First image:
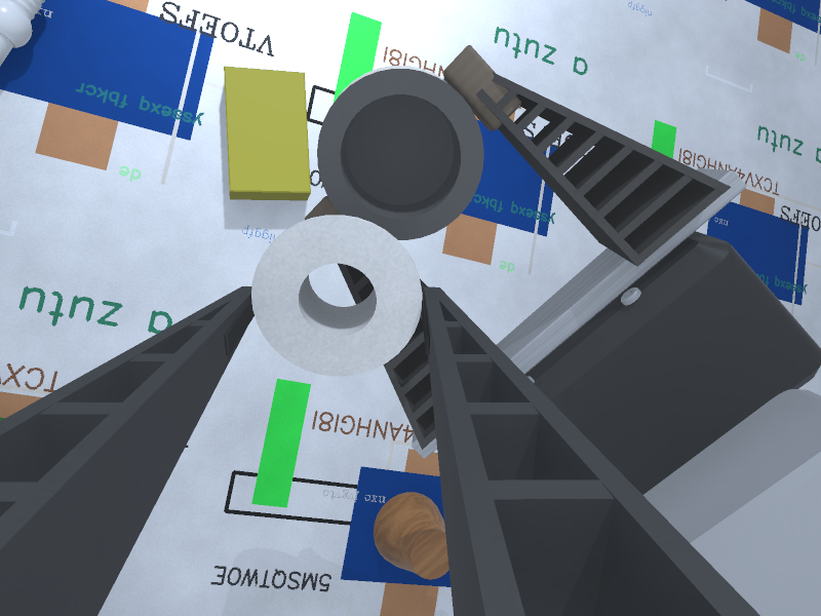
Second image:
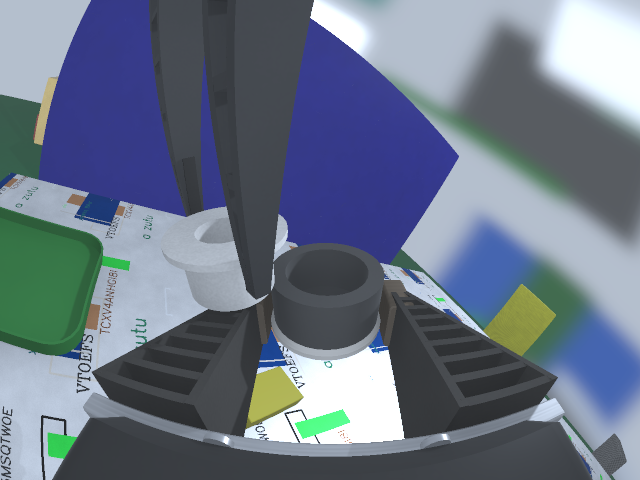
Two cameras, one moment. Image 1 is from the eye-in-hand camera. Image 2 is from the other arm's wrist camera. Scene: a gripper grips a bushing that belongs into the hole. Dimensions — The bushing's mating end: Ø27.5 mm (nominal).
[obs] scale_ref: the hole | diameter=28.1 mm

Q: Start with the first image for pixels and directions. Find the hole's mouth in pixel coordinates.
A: (400, 158)
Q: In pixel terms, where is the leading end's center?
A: (342, 275)
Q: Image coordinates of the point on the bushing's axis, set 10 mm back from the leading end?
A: (340, 288)
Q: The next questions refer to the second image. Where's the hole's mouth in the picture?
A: (327, 269)
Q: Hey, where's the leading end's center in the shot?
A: (232, 281)
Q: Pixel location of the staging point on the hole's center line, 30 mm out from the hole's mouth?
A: (328, 182)
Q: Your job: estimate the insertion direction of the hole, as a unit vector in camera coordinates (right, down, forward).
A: [-0.01, 0.89, 0.45]
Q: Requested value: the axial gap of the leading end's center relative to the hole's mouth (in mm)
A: 0.5
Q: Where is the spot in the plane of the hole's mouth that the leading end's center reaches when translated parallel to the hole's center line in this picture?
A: (232, 283)
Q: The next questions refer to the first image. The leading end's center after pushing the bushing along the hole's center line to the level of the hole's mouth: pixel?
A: (343, 274)
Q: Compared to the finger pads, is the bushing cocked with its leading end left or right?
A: Left
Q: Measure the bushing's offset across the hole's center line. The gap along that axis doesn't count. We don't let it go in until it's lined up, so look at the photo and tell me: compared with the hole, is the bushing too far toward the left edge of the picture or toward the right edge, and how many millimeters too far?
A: Toward the left edge, 14.6 mm
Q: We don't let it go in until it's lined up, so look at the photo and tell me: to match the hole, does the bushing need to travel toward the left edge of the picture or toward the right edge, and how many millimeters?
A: Toward the right edge, 14.6 mm
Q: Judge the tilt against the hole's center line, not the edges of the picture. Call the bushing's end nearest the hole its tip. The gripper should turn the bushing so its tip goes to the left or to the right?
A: So the tip goes to the right.
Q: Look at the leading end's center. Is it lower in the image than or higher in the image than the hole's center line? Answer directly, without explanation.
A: Lower
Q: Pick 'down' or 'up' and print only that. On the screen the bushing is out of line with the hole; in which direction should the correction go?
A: up
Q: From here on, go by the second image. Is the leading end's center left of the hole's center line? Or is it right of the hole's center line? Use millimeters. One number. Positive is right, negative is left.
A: -31.5
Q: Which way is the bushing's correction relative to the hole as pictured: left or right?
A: Right
